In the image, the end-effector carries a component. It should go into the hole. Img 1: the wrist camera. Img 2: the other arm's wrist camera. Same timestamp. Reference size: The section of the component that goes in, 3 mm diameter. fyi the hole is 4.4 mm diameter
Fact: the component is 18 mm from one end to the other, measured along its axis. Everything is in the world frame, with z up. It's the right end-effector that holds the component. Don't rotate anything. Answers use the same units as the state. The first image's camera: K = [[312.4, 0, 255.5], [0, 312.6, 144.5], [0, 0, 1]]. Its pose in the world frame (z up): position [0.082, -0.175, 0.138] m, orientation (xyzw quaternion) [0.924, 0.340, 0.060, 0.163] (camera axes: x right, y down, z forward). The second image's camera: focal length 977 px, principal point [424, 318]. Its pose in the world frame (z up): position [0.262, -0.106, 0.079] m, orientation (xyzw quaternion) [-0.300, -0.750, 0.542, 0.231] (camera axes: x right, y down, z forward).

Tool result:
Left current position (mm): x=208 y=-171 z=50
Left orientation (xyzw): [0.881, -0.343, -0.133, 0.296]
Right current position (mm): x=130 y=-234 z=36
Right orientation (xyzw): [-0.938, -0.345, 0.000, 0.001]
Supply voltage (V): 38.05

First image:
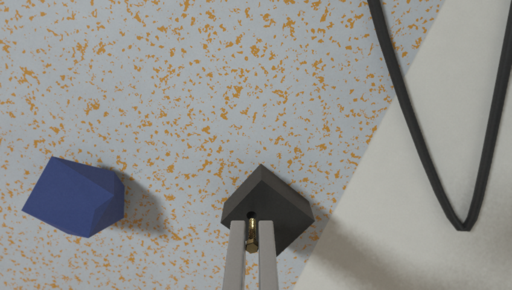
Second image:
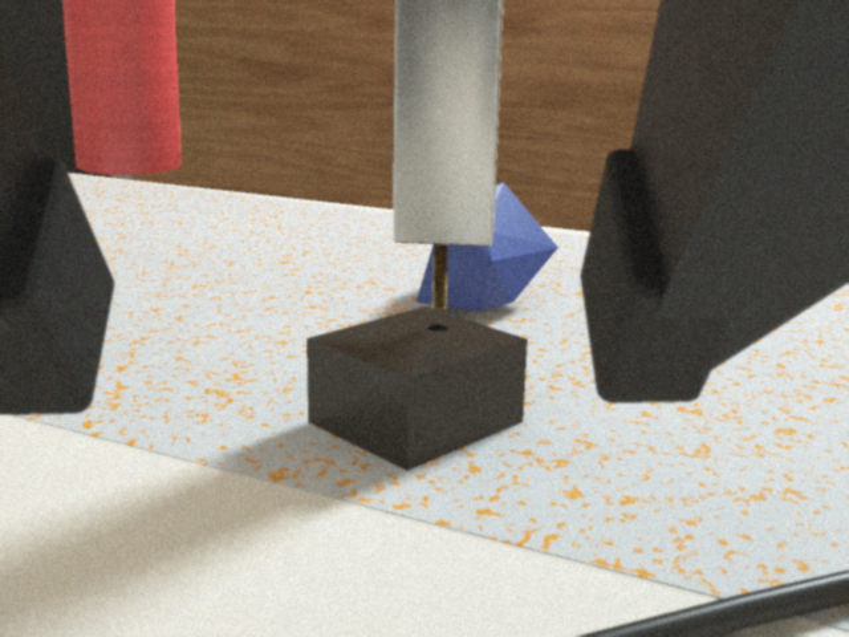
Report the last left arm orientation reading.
[0.881, -0.343, -0.133, 0.296]
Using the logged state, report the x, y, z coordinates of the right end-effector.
x=130 y=-234 z=36
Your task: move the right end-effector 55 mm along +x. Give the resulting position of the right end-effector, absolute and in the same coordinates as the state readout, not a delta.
x=185 y=-234 z=36
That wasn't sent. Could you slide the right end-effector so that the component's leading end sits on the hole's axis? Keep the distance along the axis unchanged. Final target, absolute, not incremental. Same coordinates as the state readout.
x=130 y=-234 z=36
